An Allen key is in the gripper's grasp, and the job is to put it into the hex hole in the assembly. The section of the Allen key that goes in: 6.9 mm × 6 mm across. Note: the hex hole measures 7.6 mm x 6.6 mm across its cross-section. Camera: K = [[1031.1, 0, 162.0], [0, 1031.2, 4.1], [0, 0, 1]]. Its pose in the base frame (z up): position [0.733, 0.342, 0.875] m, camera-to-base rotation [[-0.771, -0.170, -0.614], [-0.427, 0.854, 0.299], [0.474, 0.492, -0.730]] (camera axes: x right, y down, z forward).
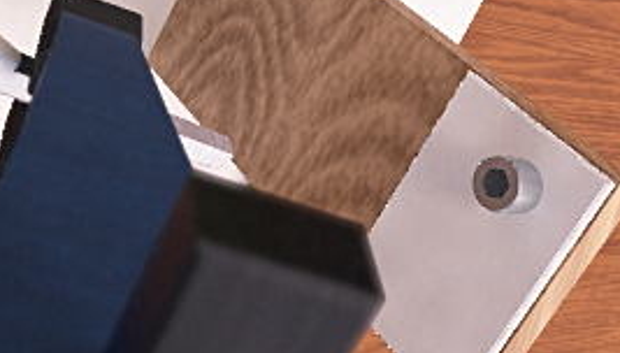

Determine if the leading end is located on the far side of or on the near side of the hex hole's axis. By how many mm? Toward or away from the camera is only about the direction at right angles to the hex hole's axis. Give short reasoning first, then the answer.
Leading end at [218, 152], hex hole at [495, 183]
Gap along the axis ≈ 85.8 mm
Pushed straight in, it lands at [493, 182]
Its miss has a component of 2.3 px to the far side
Scale that way ≈ 3.84 px/mm
Offset = 2.3 / 3.84 = 0.6 mm
Answer: Far side, 0.6 mm
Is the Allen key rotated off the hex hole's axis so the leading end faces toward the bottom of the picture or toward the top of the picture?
Down
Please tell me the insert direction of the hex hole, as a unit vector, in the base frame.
[-1.00, 0.00, 0.00]
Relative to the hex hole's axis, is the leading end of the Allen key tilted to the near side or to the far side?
Far side
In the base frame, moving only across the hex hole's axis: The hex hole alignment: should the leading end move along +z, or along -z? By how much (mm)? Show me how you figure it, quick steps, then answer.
Move toward the bottom of the picture ≈ 0.1 mm, along [0.00, 0.85, 0.53]
Move to the far side ≈ -0.6 mm, along [0.00, 0.53, -0.85]
z: 0.1 × 0.53 + -0.6 × -0.85 = 0.6 mm
Answer: +z, 0.6 mm
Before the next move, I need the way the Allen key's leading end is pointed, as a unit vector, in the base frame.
[-0.95, 0.26, -0.16]
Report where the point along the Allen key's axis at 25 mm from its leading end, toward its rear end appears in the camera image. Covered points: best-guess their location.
[139, 122]
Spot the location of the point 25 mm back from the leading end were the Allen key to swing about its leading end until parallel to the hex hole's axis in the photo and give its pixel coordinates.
[106, 139]
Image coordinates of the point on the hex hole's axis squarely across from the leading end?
[220, 152]
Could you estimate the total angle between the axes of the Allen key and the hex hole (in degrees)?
17°
